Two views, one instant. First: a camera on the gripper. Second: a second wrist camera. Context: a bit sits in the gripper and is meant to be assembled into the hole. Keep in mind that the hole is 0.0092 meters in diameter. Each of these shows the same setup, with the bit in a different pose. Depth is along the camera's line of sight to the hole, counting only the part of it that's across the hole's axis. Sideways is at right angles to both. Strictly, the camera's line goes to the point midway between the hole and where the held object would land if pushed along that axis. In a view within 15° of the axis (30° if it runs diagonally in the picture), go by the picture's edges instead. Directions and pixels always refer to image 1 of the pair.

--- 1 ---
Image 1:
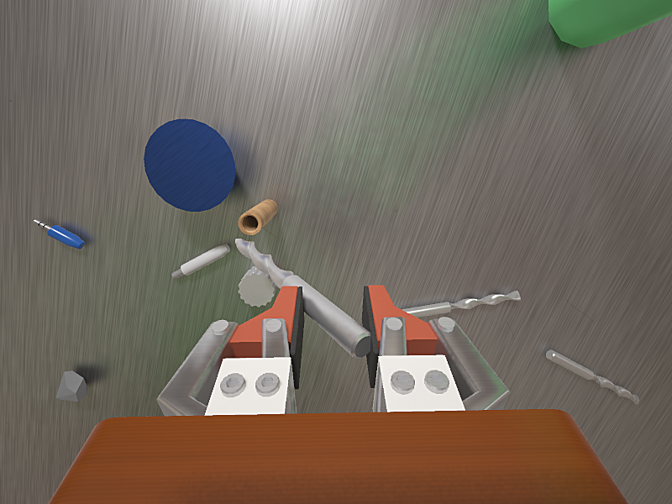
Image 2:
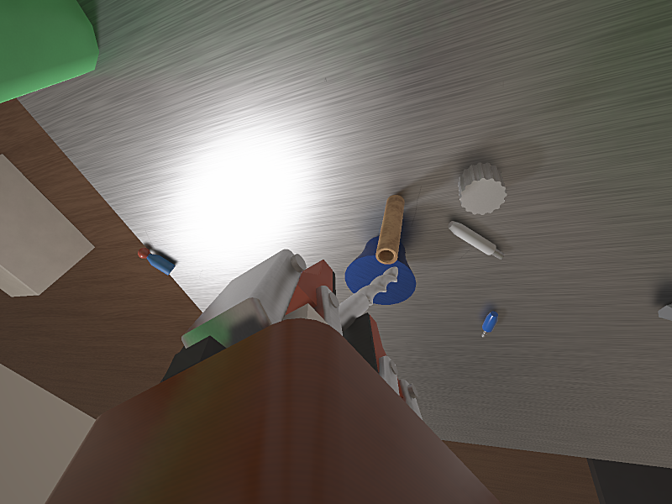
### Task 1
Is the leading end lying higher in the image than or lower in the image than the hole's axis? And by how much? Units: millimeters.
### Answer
lower, 7.0 mm

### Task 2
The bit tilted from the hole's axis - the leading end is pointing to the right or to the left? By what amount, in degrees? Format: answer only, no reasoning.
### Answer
left, 33 degrees

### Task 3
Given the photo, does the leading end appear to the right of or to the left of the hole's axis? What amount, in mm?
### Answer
left, 0.6 mm
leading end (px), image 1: (242, 242)
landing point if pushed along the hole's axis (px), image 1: (249, 235)

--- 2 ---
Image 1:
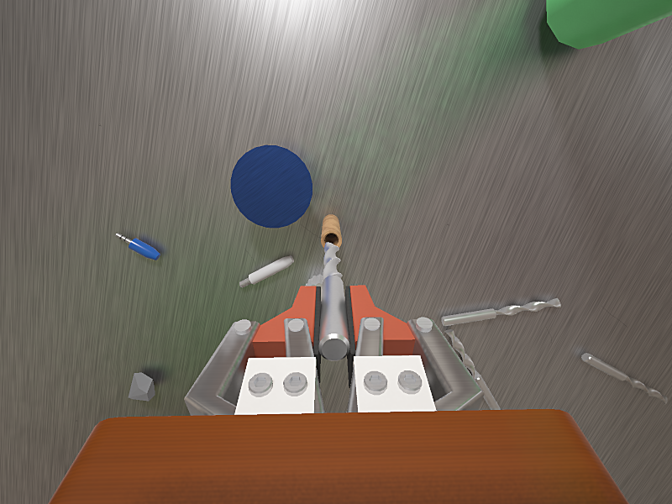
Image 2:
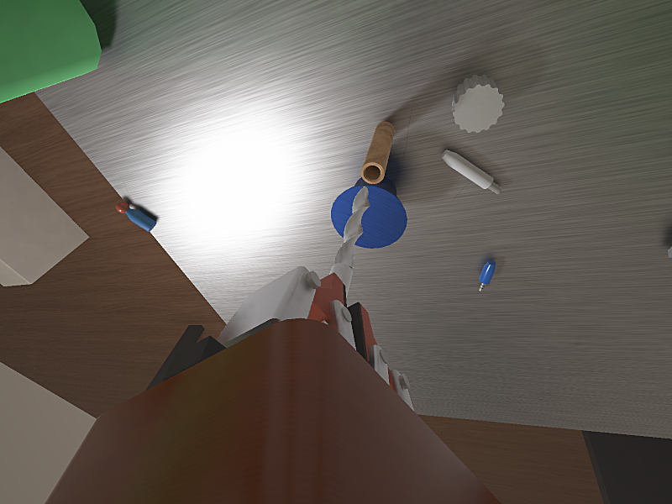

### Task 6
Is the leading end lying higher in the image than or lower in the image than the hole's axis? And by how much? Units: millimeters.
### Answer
higher, 1.4 mm

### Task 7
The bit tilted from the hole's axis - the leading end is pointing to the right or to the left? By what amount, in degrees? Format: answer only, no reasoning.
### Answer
0 degrees

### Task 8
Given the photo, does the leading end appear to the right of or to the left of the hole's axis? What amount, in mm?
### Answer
0.0 mm
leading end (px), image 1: (331, 247)
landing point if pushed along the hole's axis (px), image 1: (331, 238)

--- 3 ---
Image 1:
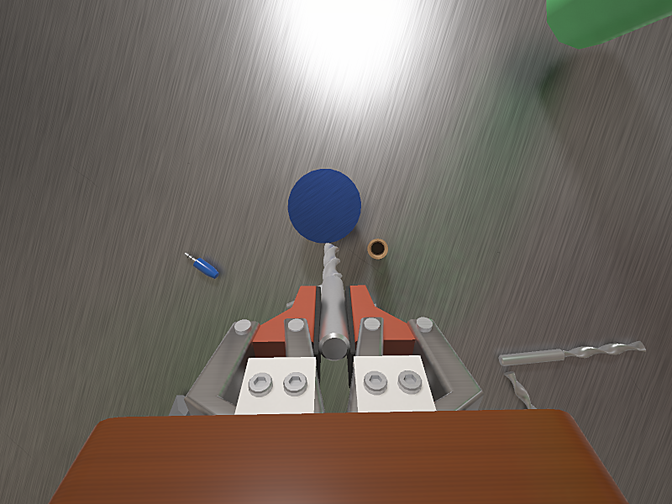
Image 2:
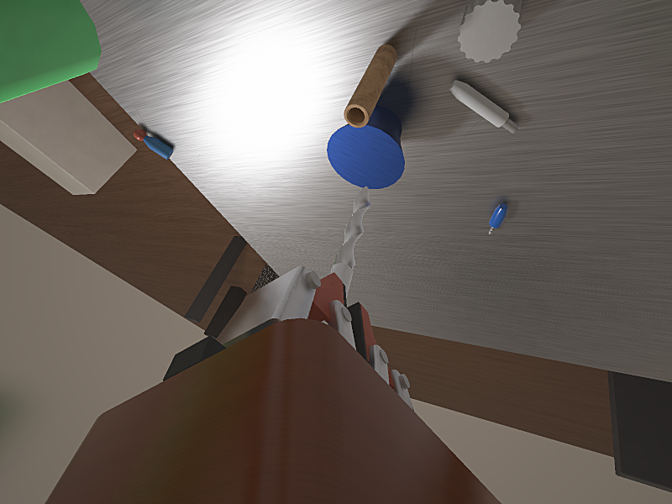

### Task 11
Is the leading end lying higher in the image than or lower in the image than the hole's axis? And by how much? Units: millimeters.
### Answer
higher, 1.0 mm

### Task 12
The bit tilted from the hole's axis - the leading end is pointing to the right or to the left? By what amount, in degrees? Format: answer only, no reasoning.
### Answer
left, 8 degrees

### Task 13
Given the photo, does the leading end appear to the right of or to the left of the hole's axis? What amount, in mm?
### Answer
left, 26.6 mm
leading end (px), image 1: (331, 247)
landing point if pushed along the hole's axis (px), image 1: (338, 247)

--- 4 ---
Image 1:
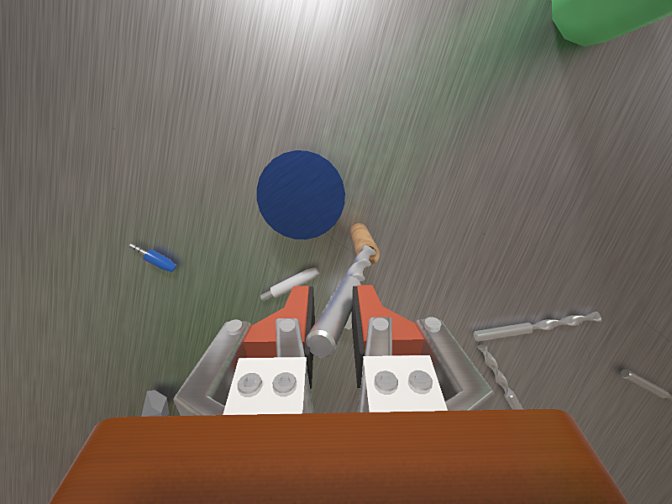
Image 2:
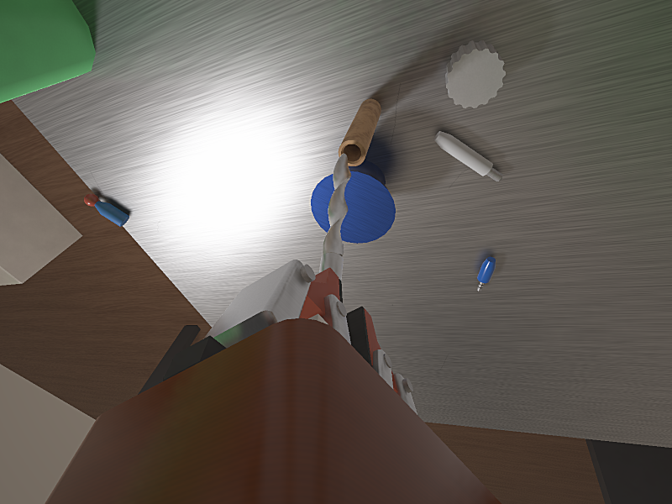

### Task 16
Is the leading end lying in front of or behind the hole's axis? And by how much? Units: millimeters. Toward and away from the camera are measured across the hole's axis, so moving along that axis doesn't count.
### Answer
in front, 3.5 mm

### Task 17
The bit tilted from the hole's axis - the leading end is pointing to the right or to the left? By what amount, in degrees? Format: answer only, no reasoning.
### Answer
right, 13 degrees

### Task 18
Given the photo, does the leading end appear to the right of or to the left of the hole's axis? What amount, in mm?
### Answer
right, 1.4 mm
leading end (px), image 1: (369, 250)
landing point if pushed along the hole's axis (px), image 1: (368, 248)

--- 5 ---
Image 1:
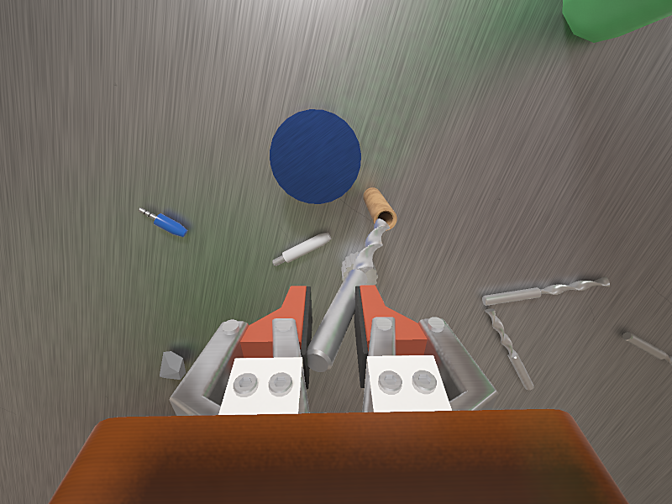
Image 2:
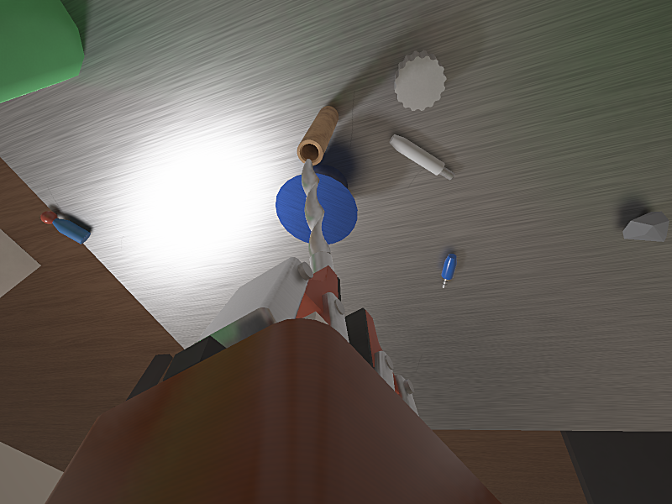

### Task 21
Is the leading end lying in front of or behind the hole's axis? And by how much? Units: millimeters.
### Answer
in front, 1.8 mm

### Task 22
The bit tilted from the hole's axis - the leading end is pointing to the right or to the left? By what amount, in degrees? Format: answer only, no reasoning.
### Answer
right, 19 degrees

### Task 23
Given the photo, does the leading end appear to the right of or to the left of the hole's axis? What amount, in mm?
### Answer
left, 2.3 mm
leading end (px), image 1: (383, 224)
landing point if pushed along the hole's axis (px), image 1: (380, 218)
